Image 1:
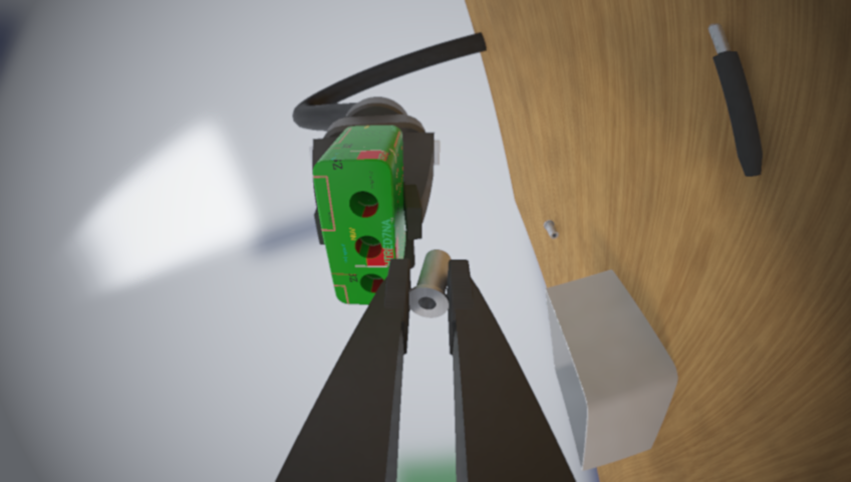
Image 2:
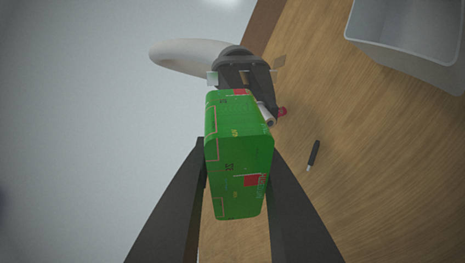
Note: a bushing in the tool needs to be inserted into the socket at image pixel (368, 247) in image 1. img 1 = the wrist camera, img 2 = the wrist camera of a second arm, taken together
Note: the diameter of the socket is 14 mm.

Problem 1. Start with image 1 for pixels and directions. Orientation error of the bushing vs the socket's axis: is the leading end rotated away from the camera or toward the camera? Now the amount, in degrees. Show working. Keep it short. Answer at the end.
Leading end at (438, 260)
20 mm back along its center line: (431, 288)
If it were straight, that would be at (438, 288)
The difference has a component of 1.3 px away from the camera
At about 1.75 px/mm, that's 1.3 / 1.75 = 0.7 mm
Its back end leans asin(0.7 / 20) = 2° that way, so its leading end points toward the camera
Final answer: 2 deg toward
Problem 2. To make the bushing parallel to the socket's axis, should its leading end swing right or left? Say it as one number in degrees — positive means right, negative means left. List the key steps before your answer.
Leading end at (438, 260)
20 mm back along its center line: (431, 288)
If it were straight, that would be at (438, 288)
The difference has a component of 7.7 px left
At about 2.32 px/mm, that's 7.7 / 2.32 = 3.3 mm
Its back end leans asin(3.3 / 20) = 9° that way, so its leading end points right
Final answer: -9
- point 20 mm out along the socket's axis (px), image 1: (361, 272)
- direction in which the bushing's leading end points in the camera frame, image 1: [0.17, -0.55, 0.82]
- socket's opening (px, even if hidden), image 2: (234, 132)
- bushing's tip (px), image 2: (270, 123)
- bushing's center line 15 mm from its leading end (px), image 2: (263, 115)
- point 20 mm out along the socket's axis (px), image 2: (232, 120)
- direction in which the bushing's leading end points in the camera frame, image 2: [0.29, 0.57, -0.77]
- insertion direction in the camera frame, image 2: [0.12, 0.57, -0.81]
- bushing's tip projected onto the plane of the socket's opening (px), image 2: (272, 128)
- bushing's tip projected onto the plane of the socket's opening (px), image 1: (437, 250)
